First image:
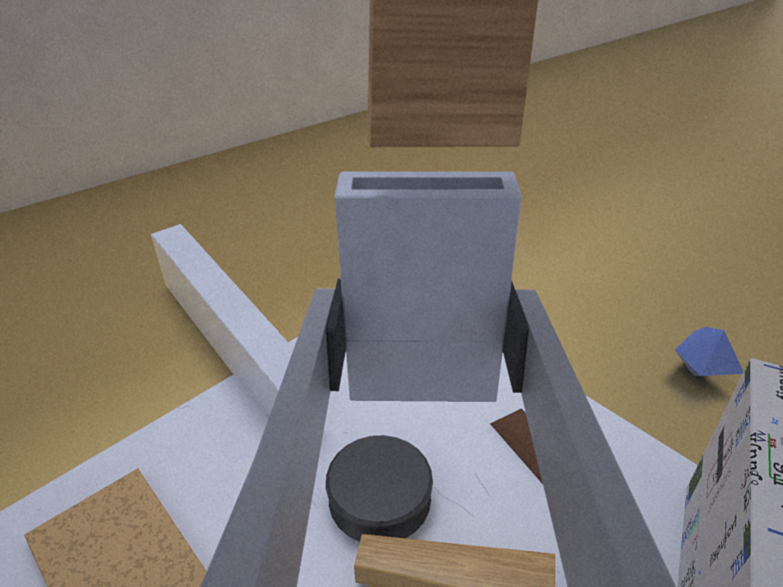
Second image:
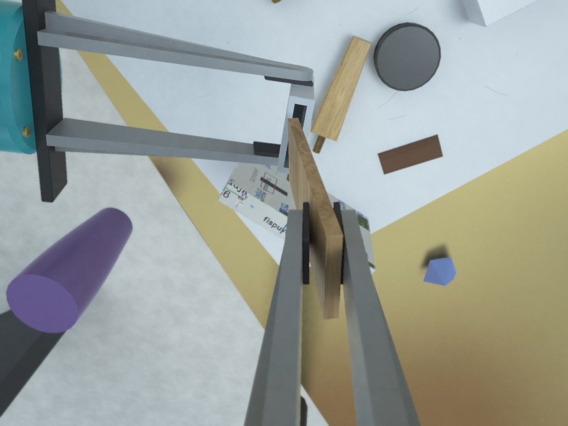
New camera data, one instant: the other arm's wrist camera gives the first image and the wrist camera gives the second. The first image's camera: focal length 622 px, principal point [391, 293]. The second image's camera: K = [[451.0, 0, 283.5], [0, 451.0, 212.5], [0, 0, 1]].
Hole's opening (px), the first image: [427, 183]
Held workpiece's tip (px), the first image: [443, 144]
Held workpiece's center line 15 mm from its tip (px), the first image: [449, 63]
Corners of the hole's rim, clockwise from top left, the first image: [353, 177], [501, 177], [504, 189], [350, 189]
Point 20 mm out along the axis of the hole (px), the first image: [429, 84]
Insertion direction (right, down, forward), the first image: [0.01, 0.81, 0.59]
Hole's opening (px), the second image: [294, 137]
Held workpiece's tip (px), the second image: [293, 149]
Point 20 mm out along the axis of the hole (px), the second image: [293, 152]
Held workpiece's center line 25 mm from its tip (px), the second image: [301, 174]
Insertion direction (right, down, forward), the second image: [0.05, -0.46, 0.89]
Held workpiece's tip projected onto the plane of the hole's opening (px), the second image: [294, 143]
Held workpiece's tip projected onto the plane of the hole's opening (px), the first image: [442, 182]
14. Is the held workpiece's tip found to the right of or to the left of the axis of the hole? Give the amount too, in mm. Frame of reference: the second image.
Left, 0.2 mm
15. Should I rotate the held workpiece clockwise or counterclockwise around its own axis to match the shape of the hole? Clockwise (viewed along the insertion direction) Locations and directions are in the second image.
Clockwise
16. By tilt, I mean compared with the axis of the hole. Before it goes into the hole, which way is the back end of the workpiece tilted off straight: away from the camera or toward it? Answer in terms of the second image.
The back end is tilted 3° away from the camera.
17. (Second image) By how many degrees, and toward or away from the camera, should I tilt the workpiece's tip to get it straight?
3 degrees, away from the camera.
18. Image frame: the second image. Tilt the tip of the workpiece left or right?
Right
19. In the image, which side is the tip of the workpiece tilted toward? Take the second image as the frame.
Left
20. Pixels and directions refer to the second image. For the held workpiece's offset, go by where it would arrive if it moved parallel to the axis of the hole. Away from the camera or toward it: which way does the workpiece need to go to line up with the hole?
toward
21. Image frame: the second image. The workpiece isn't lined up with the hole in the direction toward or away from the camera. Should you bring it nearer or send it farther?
Nearer
